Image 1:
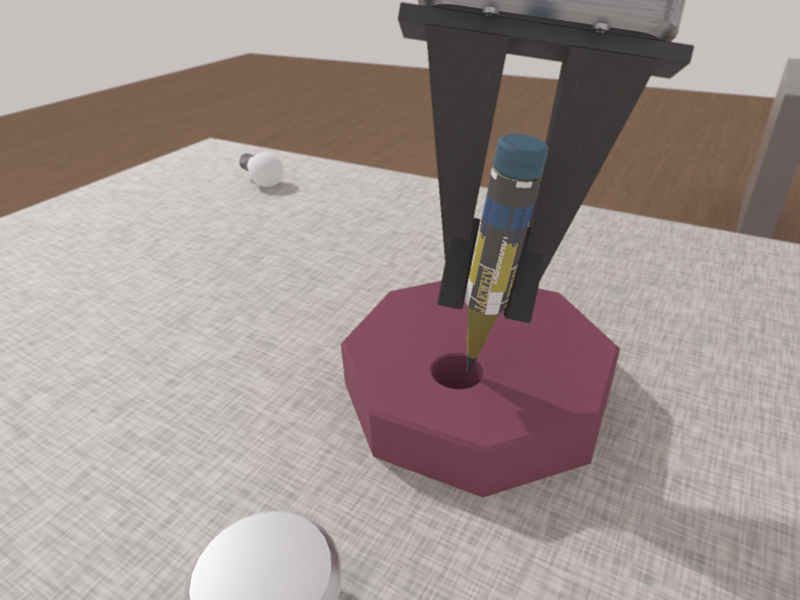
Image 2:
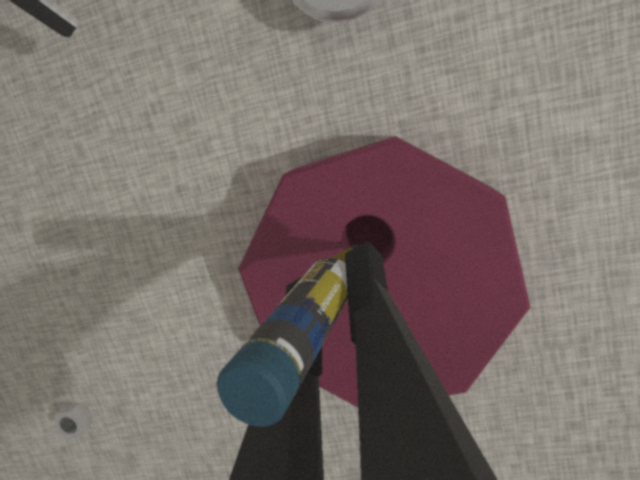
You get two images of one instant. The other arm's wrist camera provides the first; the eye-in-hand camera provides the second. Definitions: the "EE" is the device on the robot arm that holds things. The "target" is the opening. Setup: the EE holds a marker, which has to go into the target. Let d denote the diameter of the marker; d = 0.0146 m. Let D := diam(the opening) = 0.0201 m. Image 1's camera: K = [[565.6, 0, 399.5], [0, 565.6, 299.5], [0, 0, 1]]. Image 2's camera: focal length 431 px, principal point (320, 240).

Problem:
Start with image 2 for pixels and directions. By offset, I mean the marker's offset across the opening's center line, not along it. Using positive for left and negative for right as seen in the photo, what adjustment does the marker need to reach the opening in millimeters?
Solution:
-4 mm
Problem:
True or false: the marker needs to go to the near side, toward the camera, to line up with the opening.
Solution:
True
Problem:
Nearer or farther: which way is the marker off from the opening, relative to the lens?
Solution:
Farther
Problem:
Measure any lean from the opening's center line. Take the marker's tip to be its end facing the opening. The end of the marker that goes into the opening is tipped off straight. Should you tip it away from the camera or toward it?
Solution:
away
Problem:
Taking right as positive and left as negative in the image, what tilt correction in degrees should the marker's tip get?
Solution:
-7°
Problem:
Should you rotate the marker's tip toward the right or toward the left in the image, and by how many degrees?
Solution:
Toward the left, 7°
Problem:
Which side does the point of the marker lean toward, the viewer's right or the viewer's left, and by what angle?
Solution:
The viewer's right, 7°
